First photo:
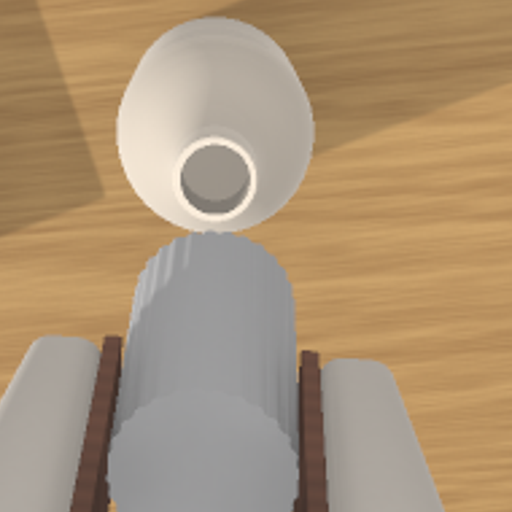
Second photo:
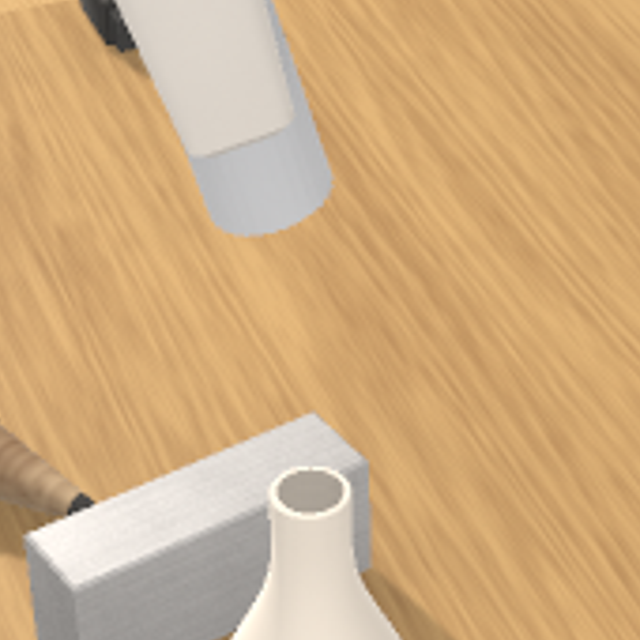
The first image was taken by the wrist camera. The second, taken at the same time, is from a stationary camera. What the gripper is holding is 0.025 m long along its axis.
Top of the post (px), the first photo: [215, 179]
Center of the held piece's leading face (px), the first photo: [214, 303]
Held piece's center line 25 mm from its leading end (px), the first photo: [202, 474]
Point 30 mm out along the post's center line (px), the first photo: [215, 233]
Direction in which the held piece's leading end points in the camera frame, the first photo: [0.06, -0.26, 0.96]
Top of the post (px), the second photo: [310, 491]
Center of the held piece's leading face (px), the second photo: [271, 195]
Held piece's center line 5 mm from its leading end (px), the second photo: [258, 159]
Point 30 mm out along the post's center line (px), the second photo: [304, 290]
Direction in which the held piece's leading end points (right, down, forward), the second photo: [0.29, 0.74, 0.61]
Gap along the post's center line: 43 mm
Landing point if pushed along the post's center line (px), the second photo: [283, 495]
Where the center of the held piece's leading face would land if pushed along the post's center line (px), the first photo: [214, 208]

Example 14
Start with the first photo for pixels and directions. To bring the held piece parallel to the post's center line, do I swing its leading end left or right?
Left

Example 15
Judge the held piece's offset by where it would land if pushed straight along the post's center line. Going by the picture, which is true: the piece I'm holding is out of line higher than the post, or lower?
lower

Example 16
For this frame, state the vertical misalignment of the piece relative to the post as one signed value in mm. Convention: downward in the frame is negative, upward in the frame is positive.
-3 mm

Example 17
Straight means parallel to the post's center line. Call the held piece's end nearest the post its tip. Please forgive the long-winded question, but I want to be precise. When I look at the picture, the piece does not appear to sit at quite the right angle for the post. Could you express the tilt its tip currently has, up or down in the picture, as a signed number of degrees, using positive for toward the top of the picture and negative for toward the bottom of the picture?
+15°

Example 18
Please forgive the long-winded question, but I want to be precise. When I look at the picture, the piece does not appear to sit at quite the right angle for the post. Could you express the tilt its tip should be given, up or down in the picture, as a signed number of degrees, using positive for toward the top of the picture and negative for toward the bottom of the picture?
-15°
